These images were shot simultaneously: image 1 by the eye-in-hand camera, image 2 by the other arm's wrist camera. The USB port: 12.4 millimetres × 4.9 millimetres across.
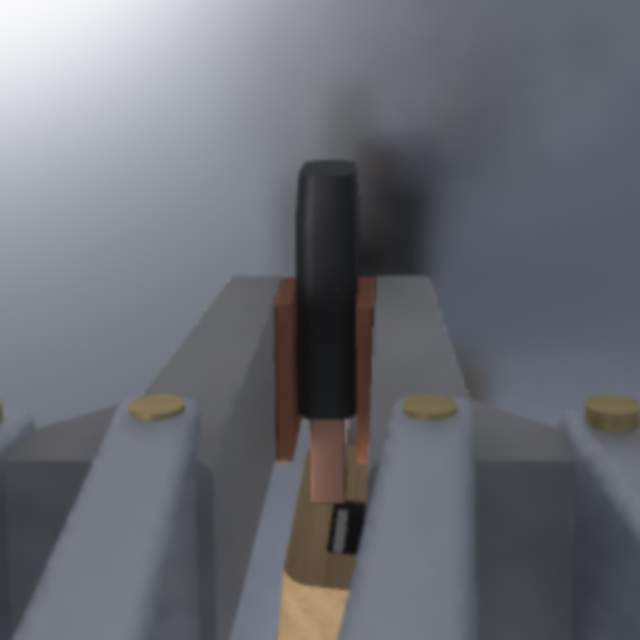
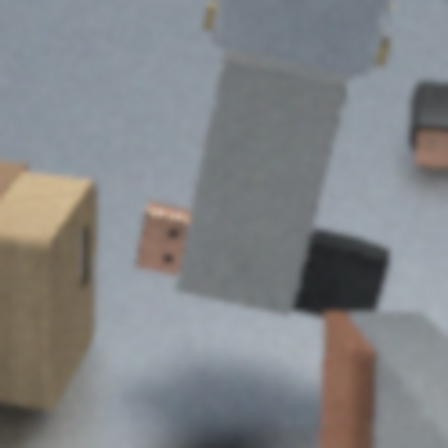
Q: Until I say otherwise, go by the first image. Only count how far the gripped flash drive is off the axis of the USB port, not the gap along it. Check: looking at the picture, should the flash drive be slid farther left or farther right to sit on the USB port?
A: Farther right

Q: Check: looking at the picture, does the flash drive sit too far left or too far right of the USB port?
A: Too far left

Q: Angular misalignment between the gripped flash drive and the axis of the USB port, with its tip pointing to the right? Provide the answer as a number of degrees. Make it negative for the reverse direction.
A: 6

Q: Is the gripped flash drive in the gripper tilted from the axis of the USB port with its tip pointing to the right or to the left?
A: Right

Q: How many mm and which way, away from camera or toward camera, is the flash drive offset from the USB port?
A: 4.8 mm toward the camera.

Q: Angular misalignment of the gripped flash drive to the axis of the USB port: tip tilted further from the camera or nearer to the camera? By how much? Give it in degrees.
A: Nearer, 9°

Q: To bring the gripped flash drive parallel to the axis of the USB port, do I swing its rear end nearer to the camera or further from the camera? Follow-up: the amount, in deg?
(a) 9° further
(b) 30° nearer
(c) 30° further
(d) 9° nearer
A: d
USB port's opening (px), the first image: (347, 526)
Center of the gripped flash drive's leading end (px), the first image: (330, 484)
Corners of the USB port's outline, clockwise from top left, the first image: (334, 498), (366, 502), (361, 556), (326, 552)
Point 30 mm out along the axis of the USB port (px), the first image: (367, 337)
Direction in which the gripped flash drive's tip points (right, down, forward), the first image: [0.00, 0.99, 0.13]
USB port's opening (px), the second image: (84, 257)
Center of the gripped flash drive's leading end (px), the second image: (141, 233)
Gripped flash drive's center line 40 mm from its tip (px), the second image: (360, 282)
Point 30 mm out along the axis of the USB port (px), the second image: (247, 279)
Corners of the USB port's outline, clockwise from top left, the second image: (88, 221), (88, 280), (81, 292), (81, 232)
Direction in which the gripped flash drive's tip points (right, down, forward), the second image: [-0.97, -0.21, 0.12]
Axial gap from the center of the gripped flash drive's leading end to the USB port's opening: 9.9 mm
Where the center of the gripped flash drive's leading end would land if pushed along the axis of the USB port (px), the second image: (89, 226)
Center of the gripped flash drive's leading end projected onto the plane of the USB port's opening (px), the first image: (324, 545)
